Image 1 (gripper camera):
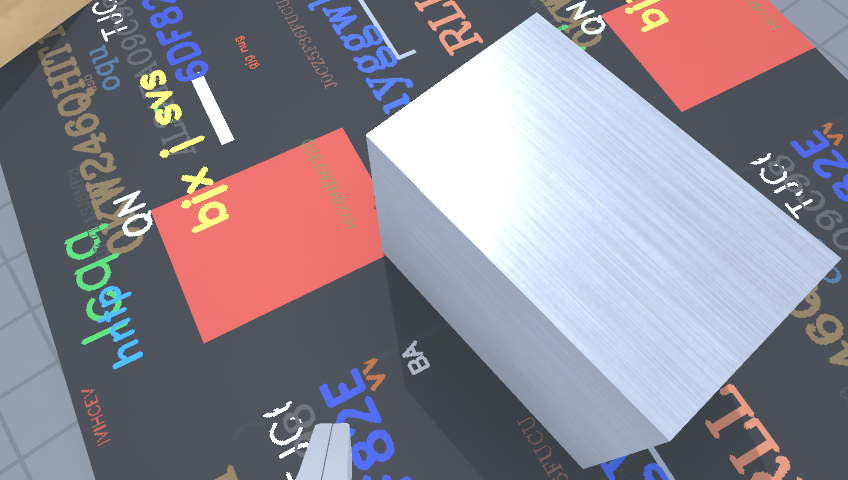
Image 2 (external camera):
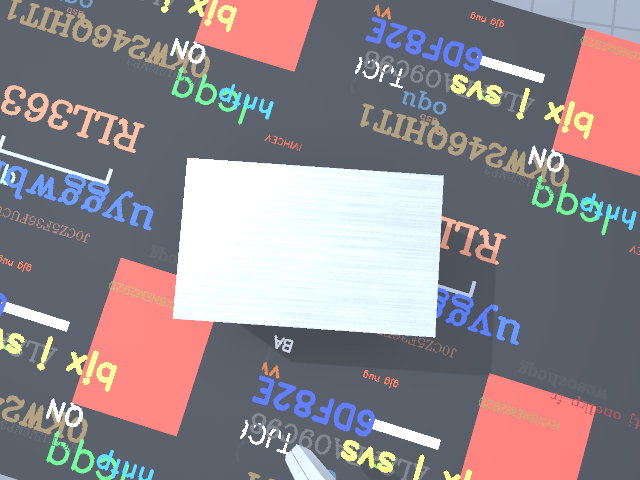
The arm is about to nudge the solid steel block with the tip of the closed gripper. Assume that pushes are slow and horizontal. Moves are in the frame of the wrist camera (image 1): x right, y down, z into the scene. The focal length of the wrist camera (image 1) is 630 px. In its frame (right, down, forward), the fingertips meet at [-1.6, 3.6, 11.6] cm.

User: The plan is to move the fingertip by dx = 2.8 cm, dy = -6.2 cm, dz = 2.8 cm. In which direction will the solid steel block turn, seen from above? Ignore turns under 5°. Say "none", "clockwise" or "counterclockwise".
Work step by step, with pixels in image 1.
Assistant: The push goes from [334, 436] to [473, 127].
In image 1, it goes mostly up.
The center of mass is at [561, 254]. Projected to the push's height, it's at [576, 226].
The push's line passes left of the center of mass.
Pushing up, left of the center of mass, turns it clockwise.
Answer: clockwise
